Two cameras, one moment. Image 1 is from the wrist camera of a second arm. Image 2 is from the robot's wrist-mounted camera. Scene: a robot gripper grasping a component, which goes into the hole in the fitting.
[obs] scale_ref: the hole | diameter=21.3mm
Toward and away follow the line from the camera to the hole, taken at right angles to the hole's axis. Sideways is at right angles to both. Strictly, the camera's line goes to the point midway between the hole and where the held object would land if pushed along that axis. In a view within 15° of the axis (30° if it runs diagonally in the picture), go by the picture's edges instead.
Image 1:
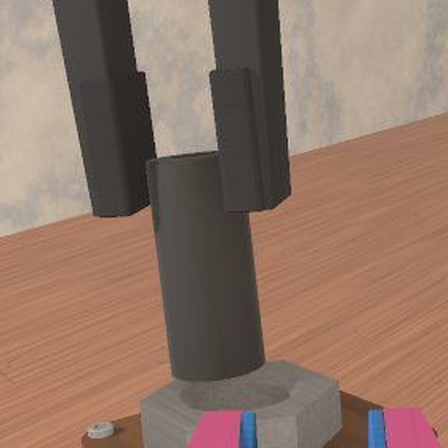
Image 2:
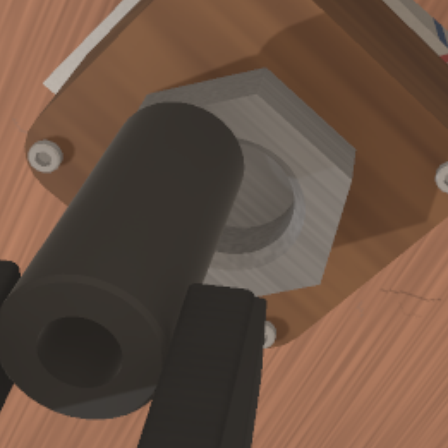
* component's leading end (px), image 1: [218, 366]
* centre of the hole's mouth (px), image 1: [239, 390]
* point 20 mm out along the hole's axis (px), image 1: [231, 297]
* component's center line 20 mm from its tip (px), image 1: [208, 277]
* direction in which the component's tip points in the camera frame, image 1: [0.11, 0.99, 0.10]
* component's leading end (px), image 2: [179, 161]
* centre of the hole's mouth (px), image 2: [228, 205]
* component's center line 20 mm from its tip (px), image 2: [143, 229]
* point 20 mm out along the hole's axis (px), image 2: [204, 276]
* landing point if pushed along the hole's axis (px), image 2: [182, 154]
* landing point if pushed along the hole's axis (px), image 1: [219, 376]

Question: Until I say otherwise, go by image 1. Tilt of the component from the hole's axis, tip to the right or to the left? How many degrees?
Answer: 1.6 degrees right

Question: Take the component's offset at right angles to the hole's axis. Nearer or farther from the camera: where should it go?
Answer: nearer

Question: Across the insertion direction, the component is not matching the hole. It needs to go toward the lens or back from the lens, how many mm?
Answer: Toward the lens, 11 mm.

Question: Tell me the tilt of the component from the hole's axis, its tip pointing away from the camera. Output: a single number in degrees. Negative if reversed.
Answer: -0.6

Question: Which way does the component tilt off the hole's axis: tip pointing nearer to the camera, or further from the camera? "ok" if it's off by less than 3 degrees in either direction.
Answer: ok

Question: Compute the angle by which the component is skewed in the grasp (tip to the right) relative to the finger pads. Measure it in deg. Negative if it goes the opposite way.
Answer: 1.6
